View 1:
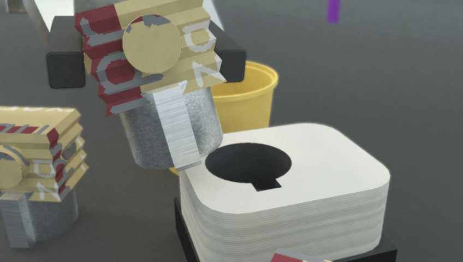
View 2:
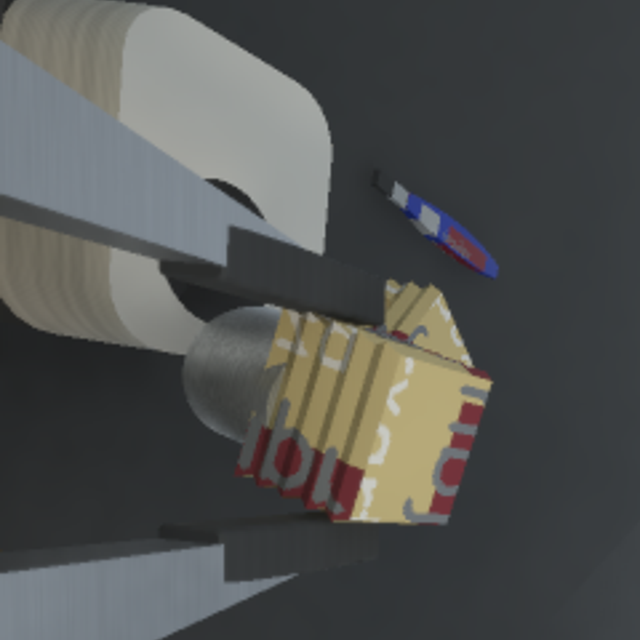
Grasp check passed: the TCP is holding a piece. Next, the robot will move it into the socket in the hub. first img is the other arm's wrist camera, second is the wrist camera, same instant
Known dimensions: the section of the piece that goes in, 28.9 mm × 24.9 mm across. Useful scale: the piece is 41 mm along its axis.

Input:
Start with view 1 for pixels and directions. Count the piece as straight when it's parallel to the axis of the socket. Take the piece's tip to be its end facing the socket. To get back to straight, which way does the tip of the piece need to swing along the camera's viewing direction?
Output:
Away from the camera

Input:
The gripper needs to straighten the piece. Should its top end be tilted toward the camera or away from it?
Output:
toward

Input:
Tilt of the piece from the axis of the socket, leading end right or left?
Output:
Right

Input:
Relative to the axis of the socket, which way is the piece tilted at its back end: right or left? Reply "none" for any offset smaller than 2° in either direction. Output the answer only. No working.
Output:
Left

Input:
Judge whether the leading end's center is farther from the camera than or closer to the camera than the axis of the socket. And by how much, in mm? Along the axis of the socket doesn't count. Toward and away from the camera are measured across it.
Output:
6 mm closer

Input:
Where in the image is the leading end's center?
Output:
[180, 150]

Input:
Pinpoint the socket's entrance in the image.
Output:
[248, 161]

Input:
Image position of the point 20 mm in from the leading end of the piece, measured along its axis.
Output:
[159, 81]

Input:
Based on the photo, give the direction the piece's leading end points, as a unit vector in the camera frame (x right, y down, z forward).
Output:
[0.24, 0.93, 0.29]

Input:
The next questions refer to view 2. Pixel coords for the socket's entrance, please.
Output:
[222, 254]

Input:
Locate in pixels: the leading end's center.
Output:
[249, 371]

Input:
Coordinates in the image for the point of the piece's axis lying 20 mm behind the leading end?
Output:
[332, 406]

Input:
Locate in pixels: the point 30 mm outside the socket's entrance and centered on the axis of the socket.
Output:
[377, 278]

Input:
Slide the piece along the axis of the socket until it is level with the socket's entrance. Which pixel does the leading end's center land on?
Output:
[215, 366]

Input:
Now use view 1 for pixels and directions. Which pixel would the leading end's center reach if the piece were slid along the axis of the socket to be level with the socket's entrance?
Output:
[181, 172]

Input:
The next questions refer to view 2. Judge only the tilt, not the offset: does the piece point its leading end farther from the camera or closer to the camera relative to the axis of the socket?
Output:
Farther

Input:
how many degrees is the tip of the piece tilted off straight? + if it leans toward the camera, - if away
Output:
-11°
